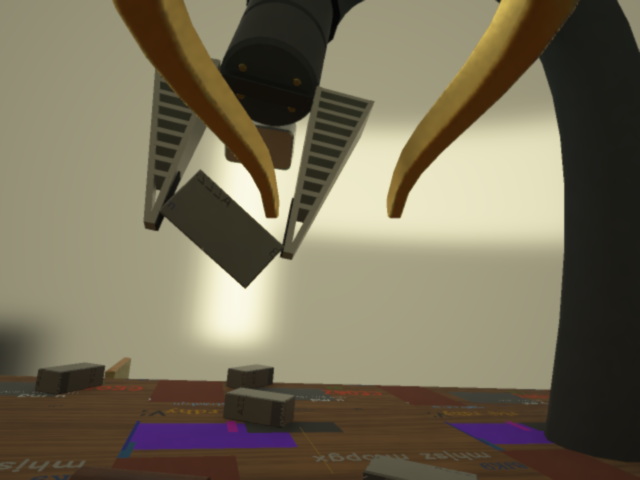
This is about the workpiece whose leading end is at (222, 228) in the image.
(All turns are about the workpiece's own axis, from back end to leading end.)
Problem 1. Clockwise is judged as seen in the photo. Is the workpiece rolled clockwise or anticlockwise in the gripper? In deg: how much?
Clockwise, 30°
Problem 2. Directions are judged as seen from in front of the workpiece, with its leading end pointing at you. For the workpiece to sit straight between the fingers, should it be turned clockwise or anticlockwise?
Anticlockwise
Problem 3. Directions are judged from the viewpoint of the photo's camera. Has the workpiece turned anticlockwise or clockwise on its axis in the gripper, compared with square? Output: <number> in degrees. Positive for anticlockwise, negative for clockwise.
-30
